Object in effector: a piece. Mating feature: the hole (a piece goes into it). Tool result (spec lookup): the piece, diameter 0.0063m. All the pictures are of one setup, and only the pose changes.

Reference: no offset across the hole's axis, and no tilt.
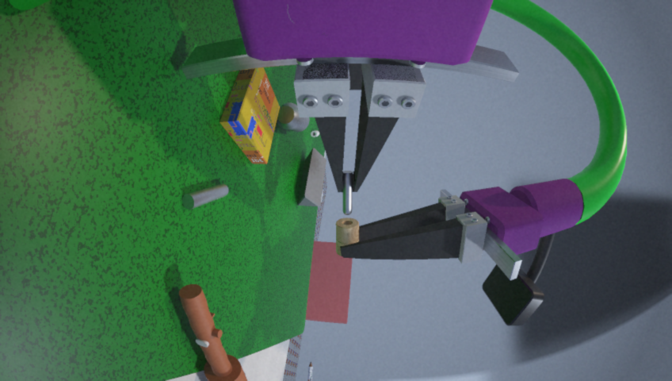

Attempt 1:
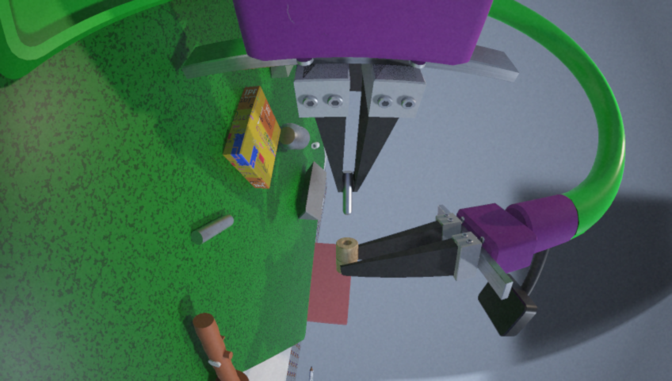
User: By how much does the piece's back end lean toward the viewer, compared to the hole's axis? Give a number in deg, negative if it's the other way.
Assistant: 0
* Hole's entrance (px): (347, 242)

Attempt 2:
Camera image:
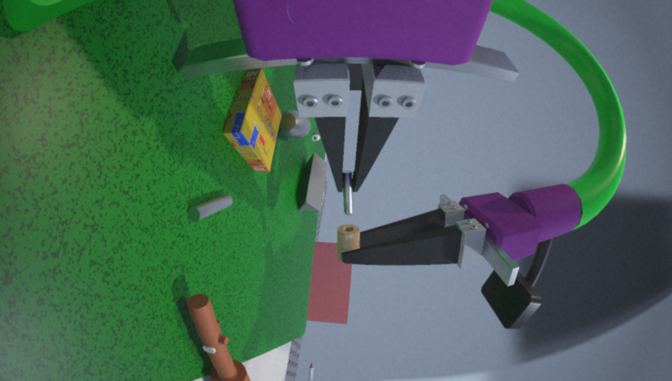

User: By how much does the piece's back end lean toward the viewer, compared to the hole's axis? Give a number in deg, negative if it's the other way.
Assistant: -1
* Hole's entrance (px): (348, 229)

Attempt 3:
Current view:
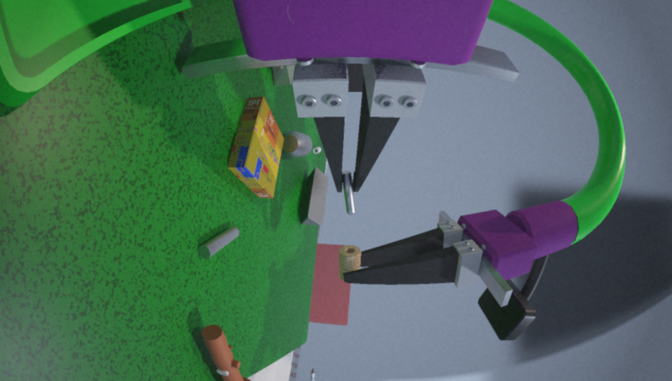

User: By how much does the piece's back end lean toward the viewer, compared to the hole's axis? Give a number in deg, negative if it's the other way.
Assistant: 2
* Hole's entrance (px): (349, 250)

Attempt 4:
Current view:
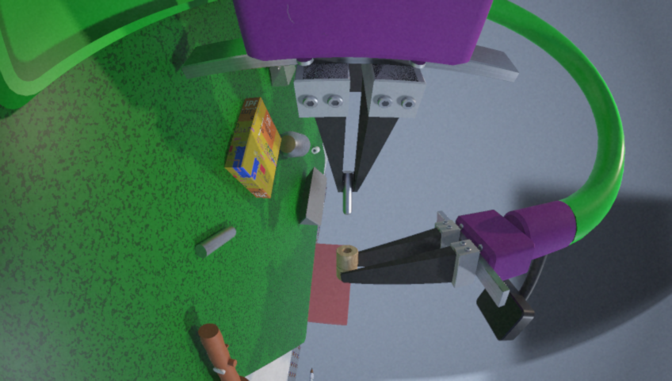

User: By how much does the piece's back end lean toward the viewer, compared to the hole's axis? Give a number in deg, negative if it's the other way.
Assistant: 0
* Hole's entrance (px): (347, 250)

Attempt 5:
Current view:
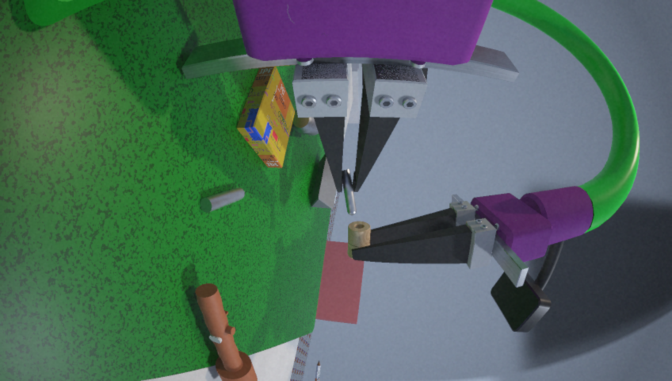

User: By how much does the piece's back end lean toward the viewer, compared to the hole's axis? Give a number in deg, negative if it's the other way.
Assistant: -15
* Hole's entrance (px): (359, 226)

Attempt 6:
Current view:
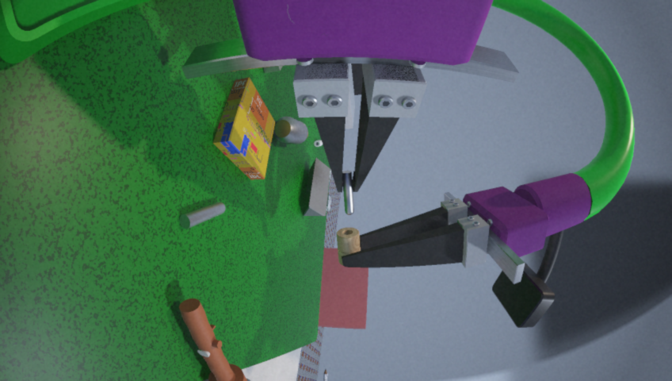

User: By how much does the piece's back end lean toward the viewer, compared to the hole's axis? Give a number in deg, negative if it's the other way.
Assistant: 1
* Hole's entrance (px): (347, 232)

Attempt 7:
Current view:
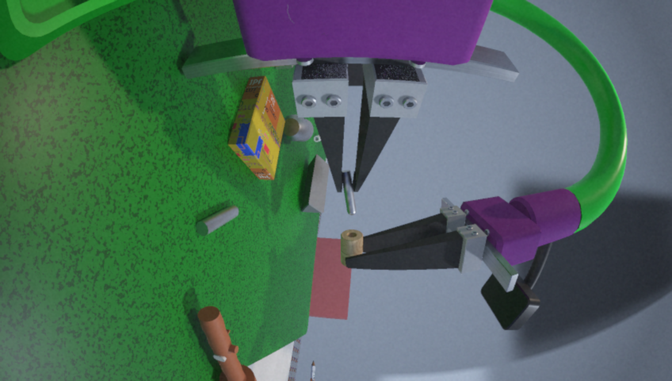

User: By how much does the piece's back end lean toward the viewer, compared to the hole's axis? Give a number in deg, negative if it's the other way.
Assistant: -6
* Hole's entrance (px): (351, 234)
